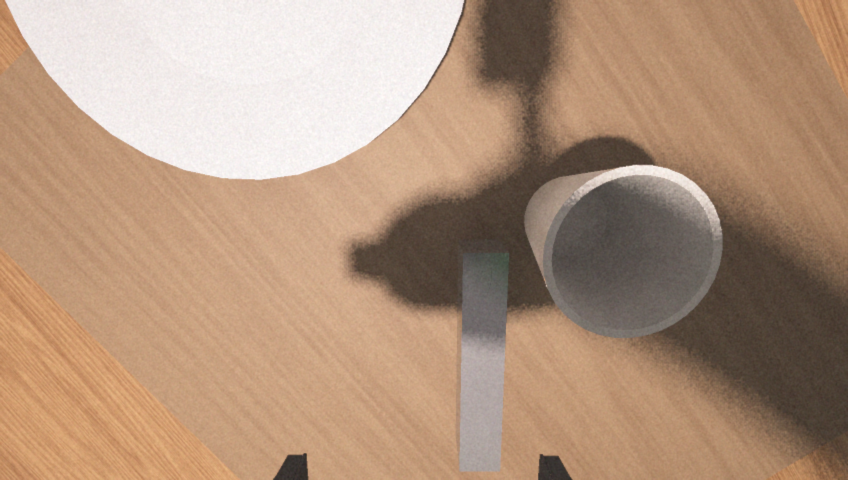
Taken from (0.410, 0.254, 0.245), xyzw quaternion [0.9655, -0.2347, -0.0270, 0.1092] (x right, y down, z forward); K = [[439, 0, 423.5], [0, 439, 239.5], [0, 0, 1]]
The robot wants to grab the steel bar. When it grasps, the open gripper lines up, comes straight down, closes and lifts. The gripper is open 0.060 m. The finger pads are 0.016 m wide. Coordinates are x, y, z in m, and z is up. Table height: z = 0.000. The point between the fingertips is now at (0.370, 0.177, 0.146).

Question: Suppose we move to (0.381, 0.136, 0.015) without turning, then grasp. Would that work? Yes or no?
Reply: Yes
